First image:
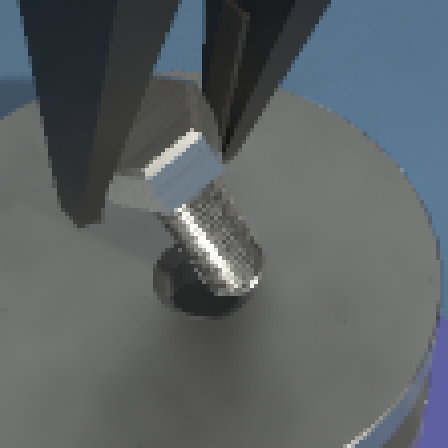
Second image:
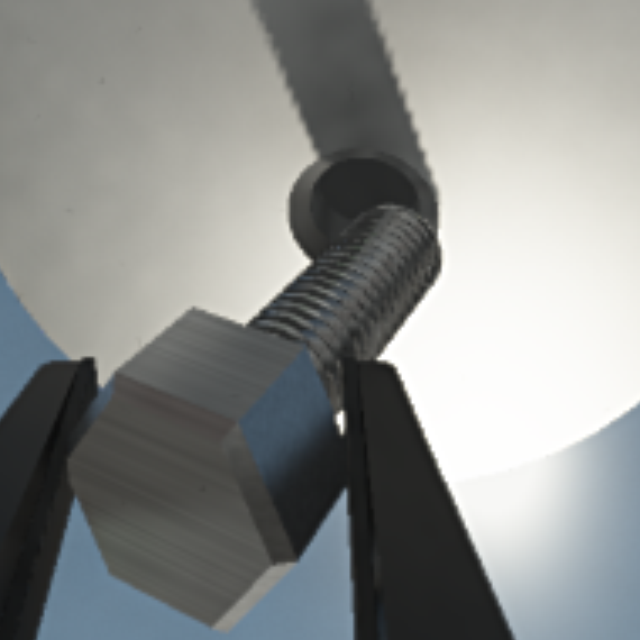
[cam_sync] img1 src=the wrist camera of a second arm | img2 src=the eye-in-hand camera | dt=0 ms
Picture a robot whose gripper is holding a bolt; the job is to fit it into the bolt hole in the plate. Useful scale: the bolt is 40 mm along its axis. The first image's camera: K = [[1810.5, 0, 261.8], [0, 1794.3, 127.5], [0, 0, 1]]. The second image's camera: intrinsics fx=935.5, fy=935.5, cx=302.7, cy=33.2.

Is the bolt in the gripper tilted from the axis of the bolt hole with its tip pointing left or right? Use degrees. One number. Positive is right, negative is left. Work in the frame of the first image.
18
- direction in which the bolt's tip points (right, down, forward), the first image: [0.30, 0.54, 0.79]
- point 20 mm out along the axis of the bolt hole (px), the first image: [203, 190]
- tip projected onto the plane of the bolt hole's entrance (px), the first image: [234, 275]
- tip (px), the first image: [234, 268]
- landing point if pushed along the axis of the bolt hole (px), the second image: [398, 240]
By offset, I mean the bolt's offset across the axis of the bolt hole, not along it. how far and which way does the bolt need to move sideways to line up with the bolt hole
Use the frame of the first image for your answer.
4.3 mm left
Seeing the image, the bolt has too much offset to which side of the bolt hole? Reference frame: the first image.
The right
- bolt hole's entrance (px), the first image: [204, 277]
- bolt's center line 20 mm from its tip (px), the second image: [306, 351]
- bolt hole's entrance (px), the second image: [362, 217]
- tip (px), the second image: [397, 249]
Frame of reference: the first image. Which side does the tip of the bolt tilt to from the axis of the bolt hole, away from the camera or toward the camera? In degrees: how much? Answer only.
7° away
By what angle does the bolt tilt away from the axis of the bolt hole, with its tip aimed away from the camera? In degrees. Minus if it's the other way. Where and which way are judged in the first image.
7
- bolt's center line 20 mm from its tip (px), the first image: [189, 198]
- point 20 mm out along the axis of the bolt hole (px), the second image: [340, 346]
